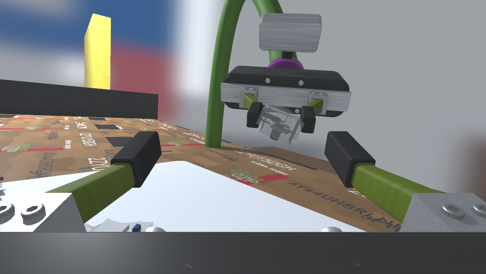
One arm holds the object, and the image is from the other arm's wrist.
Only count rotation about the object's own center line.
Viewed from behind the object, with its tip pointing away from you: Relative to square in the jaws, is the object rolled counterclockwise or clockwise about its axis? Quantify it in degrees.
18° counterclockwise

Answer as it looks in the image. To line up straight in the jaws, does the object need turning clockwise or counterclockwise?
counterclockwise
